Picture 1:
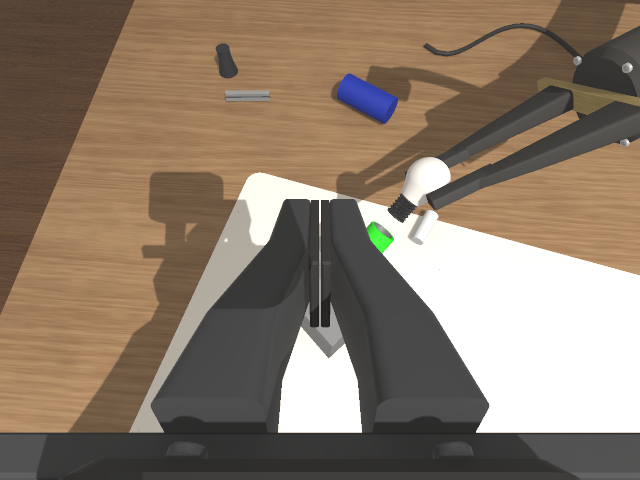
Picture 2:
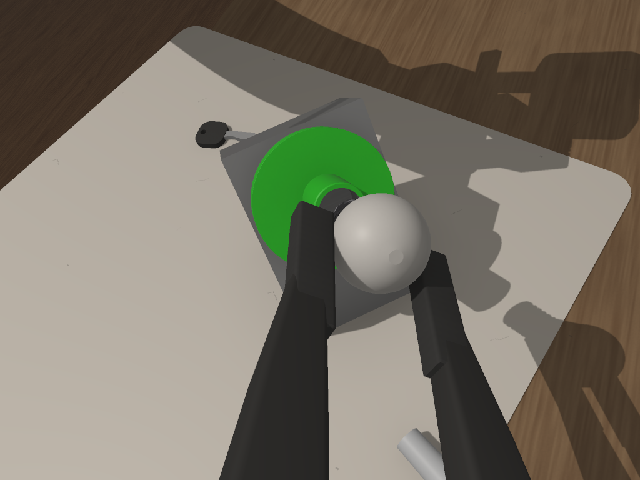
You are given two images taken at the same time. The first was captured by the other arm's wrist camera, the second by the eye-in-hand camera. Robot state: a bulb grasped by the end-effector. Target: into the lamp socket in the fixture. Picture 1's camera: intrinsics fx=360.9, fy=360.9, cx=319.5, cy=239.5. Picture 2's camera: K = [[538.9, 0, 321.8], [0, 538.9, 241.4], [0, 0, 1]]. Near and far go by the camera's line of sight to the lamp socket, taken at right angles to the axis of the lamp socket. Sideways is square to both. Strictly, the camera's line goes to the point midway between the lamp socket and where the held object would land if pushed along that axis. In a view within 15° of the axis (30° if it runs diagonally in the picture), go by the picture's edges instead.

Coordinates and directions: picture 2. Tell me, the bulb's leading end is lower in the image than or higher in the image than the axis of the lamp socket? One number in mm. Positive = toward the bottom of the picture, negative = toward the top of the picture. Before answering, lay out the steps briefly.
Leading end at (352, 219), lamp socket at (341, 210)
Gap along the axis ≈ 11.9 mm
Pushed straight in, it lands at (343, 212)
Its miss has a component of 2.1 px toward the bottom of the picture
Scale that way ≈ 2.91 px/mm
Offset = 2.1 / 2.91 = 0.7 mm
Final answer: 0.7
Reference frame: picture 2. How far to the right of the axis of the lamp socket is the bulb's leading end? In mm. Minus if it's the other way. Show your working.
Leading end at (352, 219), lamp socket at (341, 210)
Gap along the axis ≈ 11.9 mm
Pushed straight in, it lands at (343, 212)
Its miss has a component of 2.6 px right
Scale that way ≈ 2.89 px/mm
Offset = 2.6 / 2.89 = 0.9 mm
Final answer: 0.9
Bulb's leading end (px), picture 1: (395, 216)
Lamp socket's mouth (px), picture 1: (383, 230)
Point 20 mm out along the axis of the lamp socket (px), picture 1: (403, 207)
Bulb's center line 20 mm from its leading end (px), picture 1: (416, 192)
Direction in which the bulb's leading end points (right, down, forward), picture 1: [-0.59, 0.73, 0.35]
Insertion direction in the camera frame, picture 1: [-0.59, 0.73, 0.35]
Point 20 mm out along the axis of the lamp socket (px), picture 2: (355, 223)
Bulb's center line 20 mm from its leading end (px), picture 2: (369, 234)
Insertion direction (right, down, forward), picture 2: [-0.19, -0.25, 0.95]
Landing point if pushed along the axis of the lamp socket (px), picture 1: (383, 229)
